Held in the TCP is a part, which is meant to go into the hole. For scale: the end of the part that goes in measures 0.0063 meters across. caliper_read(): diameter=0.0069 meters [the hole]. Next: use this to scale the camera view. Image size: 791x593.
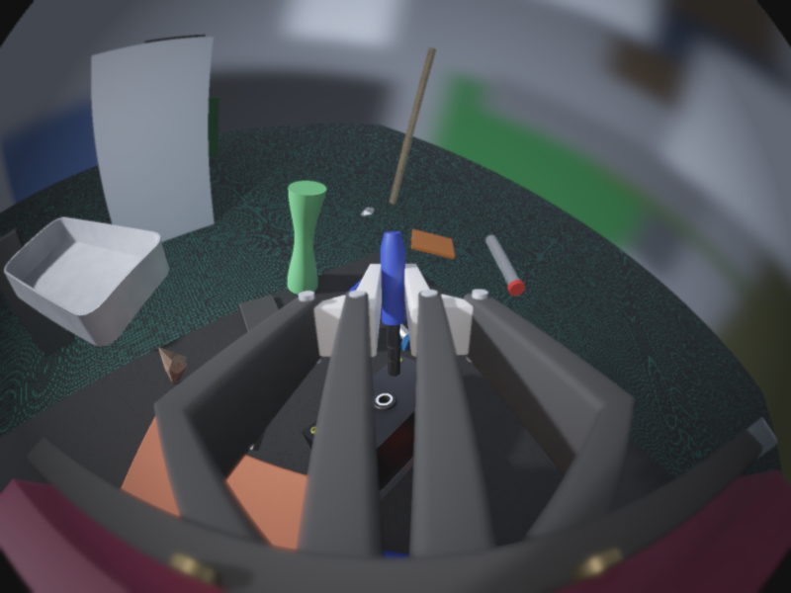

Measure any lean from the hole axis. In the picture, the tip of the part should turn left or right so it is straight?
right
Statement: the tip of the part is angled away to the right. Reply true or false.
false
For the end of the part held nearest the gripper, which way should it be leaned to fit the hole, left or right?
left
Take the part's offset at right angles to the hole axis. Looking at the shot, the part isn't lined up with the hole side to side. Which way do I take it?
Left
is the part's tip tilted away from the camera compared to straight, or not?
no
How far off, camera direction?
2.5 mm too close to the camera.
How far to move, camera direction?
2.5 mm away from the camera.
